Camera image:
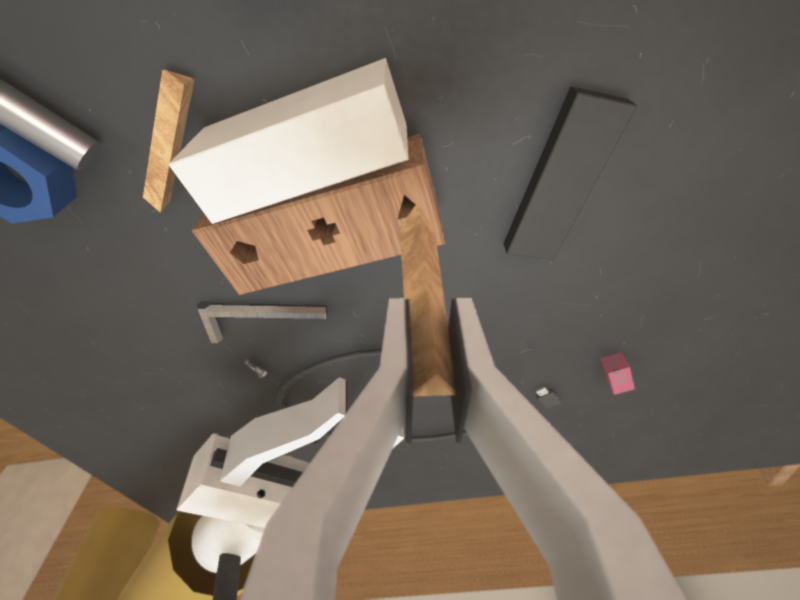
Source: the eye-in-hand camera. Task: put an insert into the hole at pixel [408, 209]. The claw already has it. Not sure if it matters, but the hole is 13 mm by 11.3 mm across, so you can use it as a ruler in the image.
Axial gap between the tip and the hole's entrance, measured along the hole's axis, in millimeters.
34.1 mm

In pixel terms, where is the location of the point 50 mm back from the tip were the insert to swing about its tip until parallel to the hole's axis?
[425, 315]

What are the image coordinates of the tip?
[417, 217]

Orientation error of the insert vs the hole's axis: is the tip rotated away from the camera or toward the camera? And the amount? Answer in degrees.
toward, 9°

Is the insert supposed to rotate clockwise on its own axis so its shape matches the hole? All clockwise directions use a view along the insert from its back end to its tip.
no

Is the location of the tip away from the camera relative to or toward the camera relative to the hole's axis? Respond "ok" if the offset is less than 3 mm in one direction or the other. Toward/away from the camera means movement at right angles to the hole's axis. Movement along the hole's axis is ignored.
toward

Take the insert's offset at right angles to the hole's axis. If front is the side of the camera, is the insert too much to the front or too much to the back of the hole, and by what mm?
Too much to the front, 15.6 mm.

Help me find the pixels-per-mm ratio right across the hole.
2.3

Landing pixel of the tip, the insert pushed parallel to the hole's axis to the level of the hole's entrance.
[413, 175]

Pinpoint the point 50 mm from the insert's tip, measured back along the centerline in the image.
[429, 333]
